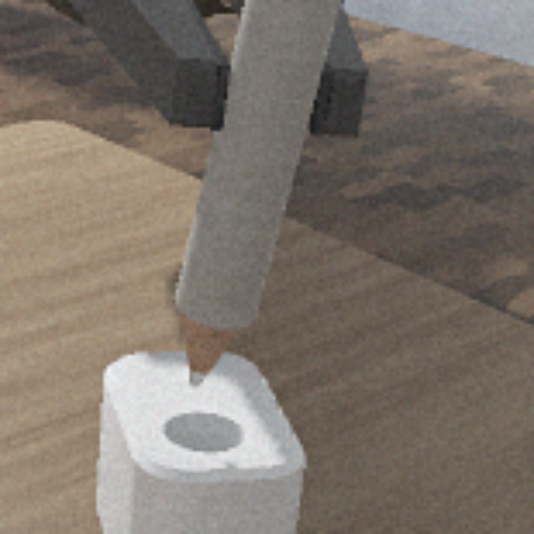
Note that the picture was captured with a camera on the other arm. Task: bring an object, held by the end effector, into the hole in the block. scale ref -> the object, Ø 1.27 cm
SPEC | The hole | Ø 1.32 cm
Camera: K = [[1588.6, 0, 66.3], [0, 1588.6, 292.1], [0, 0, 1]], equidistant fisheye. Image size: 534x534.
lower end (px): (194, 385)
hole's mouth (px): (203, 431)
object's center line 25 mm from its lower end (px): (229, 252)
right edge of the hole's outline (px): (244, 435)
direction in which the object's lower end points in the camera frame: [-0.16, 0.83, 0.54]
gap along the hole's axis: 8 mm
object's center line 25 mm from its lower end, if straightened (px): (207, 239)
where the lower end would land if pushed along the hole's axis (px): (190, 432)
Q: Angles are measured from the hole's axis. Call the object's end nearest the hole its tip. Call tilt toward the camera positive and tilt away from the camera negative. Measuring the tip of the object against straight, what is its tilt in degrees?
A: -7.8°
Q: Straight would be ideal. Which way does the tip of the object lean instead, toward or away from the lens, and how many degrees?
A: Away from the lens, 7.8°
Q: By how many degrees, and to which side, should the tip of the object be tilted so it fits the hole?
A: 7.9° to the right
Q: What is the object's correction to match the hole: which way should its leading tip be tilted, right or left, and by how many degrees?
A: Right, 7.9 degrees
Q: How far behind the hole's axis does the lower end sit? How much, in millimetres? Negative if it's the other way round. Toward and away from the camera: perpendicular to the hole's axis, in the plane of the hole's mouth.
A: -1
